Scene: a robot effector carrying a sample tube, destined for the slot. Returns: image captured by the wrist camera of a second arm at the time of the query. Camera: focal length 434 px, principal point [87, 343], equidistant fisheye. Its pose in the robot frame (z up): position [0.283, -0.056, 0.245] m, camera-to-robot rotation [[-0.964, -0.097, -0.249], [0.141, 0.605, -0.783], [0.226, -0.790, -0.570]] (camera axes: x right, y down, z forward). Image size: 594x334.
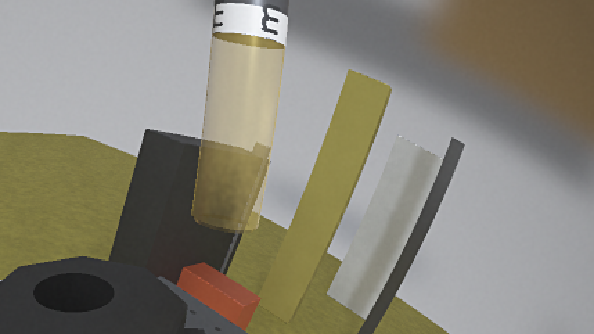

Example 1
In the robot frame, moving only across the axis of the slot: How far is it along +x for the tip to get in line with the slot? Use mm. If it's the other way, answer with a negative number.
33
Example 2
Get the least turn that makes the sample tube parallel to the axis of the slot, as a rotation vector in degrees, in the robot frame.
[-3, 2, 1]
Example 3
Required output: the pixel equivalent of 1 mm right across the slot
4.9
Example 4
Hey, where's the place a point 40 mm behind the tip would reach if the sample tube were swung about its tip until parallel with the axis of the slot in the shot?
[245, 39]
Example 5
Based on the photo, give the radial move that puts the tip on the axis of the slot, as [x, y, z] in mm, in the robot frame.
[32.9, 6.7, -6.8]
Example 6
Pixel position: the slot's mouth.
[73, 291]
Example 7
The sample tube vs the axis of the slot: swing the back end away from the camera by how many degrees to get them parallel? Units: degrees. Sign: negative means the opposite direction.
-3
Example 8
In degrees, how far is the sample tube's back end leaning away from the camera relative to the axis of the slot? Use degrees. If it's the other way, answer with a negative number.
3
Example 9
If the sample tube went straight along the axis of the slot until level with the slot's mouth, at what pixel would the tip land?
[216, 270]
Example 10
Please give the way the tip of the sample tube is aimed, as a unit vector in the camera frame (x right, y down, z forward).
[-0.05, 0.84, 0.55]
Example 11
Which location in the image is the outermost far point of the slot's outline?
[81, 273]
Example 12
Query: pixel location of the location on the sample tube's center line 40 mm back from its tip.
[248, 41]
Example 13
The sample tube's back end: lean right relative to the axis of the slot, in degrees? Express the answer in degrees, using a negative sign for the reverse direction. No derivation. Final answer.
1
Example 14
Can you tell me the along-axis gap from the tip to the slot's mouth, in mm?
12 mm
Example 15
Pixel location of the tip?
[224, 223]
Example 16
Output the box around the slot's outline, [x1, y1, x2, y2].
[33, 273, 114, 312]
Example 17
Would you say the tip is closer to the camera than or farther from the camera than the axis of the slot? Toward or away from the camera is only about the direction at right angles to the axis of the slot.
Farther
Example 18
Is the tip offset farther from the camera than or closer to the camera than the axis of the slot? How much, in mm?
Farther, 17 mm
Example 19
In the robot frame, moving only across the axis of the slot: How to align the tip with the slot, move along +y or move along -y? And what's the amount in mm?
+y, 7 mm
